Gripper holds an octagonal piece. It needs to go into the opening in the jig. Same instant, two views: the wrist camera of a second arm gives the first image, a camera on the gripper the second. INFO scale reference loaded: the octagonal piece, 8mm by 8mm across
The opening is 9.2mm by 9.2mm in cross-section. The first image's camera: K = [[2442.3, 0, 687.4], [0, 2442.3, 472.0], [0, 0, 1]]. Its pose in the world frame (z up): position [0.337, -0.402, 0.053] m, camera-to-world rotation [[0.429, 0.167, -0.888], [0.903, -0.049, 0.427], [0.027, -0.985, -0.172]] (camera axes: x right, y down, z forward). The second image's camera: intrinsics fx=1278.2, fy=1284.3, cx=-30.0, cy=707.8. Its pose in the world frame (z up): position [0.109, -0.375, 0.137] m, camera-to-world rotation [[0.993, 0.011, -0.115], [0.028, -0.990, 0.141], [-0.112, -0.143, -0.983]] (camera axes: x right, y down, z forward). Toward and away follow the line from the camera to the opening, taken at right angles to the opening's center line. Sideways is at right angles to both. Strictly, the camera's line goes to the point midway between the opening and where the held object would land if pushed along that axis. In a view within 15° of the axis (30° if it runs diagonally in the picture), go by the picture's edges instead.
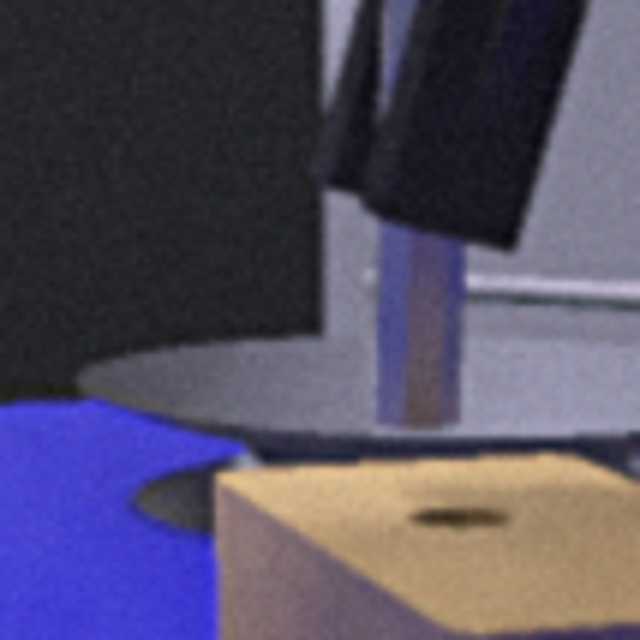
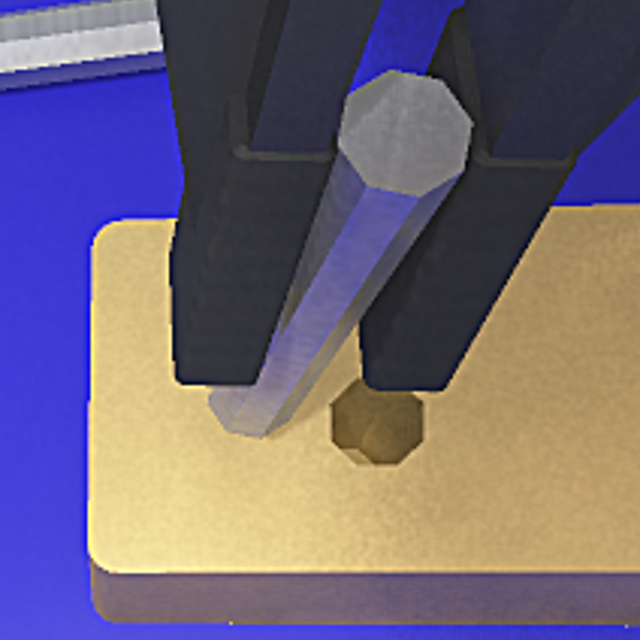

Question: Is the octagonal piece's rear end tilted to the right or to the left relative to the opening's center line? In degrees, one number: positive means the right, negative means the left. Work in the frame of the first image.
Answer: +1.9

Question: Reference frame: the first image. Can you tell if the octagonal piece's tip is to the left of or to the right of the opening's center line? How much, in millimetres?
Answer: Left, 4 mm

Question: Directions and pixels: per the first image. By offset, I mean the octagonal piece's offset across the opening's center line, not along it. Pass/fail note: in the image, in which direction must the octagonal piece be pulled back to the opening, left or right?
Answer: Right

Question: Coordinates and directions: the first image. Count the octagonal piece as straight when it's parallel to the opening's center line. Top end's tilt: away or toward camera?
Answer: toward

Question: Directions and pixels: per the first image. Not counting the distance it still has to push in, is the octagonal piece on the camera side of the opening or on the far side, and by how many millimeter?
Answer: On the far side, 12 mm.
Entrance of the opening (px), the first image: (460, 517)
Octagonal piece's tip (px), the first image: (414, 419)
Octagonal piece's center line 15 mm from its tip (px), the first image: (420, 262)
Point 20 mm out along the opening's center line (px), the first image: (463, 294)
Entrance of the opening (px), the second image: (377, 421)
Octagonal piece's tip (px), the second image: (251, 396)
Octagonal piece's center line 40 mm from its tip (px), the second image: (386, 165)
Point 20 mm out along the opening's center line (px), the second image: (424, 336)
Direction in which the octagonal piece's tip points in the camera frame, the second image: [0.00, 0.13, 0.99]
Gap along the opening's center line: 7 mm
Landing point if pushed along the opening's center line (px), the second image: (244, 422)
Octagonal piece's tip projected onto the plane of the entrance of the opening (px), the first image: (413, 492)

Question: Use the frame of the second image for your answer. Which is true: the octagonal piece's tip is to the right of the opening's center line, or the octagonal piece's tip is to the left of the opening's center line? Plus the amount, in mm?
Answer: Left, 12 mm

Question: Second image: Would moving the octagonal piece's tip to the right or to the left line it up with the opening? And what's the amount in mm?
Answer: Right, 12 mm
